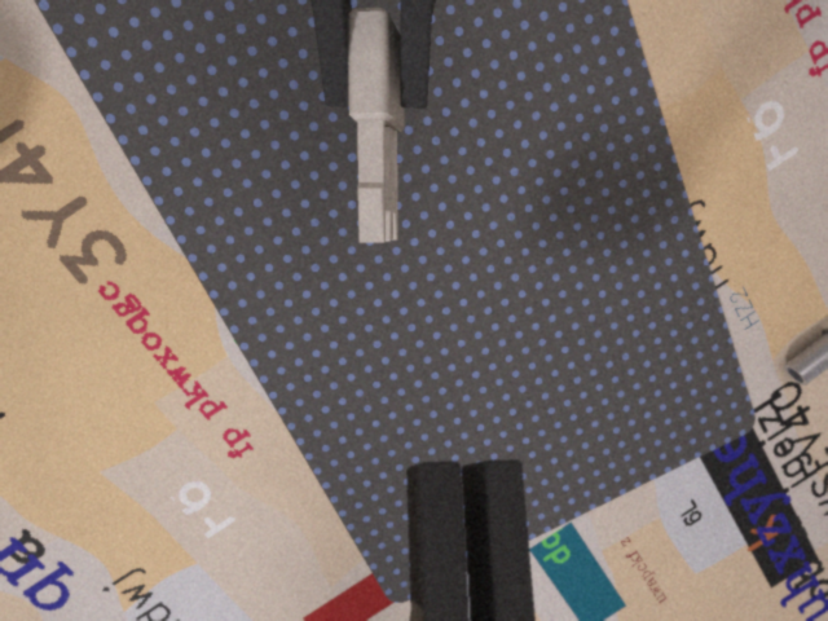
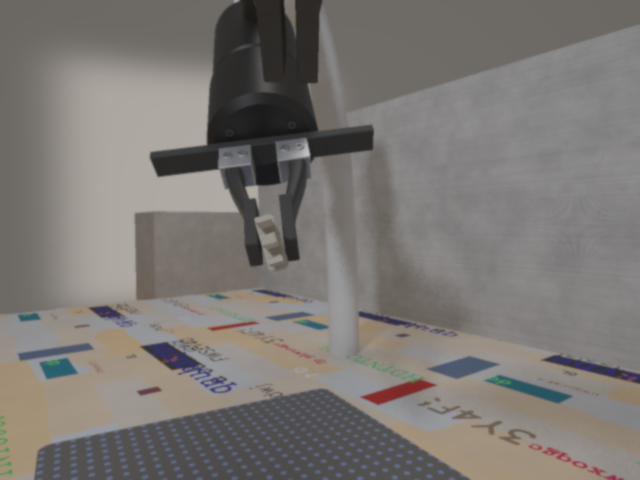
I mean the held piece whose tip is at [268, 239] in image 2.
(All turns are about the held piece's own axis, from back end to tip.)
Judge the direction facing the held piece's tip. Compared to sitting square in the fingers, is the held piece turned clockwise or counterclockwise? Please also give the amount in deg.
9° counterclockwise
